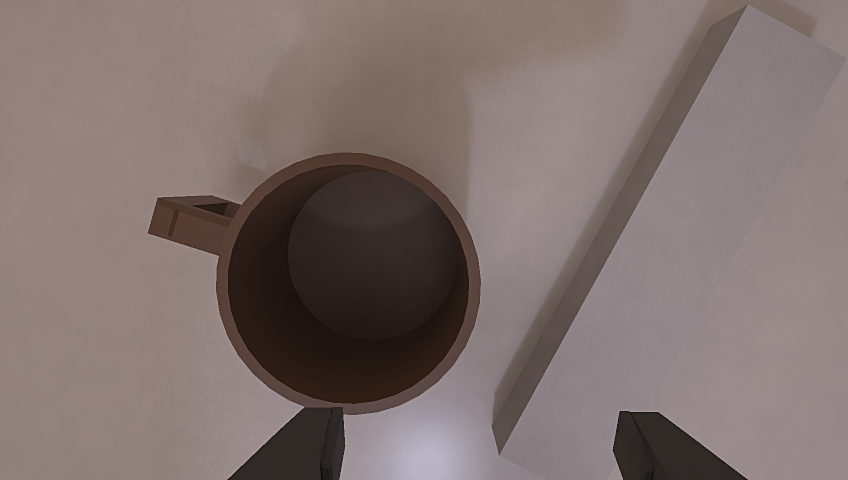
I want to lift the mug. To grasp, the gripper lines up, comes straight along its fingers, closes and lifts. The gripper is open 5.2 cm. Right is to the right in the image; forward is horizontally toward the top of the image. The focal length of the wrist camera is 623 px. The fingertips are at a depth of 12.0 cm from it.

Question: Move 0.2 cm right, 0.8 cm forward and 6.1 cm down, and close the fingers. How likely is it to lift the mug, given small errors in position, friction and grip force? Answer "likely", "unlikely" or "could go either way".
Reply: unlikely
